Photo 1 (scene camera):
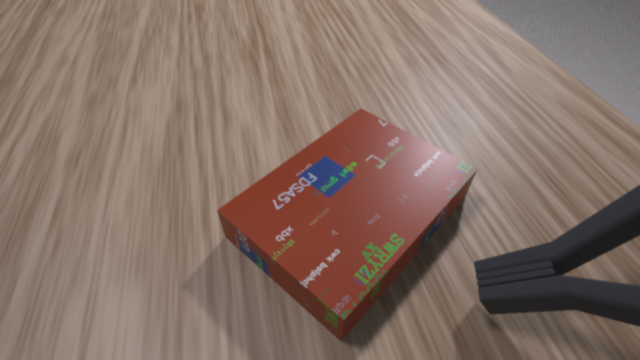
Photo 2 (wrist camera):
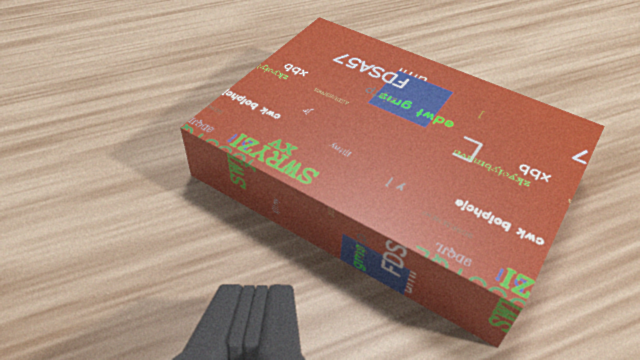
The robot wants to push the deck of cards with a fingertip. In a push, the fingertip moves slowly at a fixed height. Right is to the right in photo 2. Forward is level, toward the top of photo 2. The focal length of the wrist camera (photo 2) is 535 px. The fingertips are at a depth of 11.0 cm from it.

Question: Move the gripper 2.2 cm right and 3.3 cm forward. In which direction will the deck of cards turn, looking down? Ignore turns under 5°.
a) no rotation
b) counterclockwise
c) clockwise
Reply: a

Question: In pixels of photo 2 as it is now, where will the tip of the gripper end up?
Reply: (354, 190)

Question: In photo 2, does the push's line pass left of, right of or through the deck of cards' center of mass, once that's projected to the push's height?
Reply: Through it

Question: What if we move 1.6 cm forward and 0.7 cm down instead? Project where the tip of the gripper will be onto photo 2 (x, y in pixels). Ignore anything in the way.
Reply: (263, 264)

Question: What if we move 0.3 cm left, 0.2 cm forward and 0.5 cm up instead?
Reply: (240, 288)
